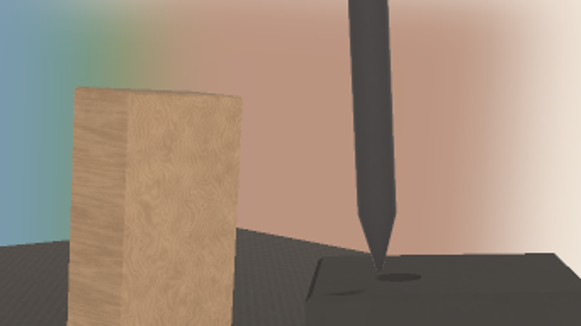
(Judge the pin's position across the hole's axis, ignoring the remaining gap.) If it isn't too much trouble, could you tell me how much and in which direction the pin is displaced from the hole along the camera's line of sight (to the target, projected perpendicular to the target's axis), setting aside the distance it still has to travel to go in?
6 mm toward the camera
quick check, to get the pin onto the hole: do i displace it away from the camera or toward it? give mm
away from the camera, 6 mm
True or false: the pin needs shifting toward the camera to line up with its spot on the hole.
False
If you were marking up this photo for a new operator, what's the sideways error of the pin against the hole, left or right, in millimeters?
Left, 2 mm
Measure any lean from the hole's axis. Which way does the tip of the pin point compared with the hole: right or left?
Right
